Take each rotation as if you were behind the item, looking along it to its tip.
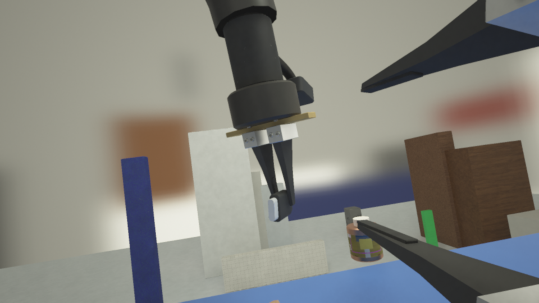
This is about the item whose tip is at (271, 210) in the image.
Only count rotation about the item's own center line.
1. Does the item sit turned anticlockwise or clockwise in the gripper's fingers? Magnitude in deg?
7 degrees anticlockwise
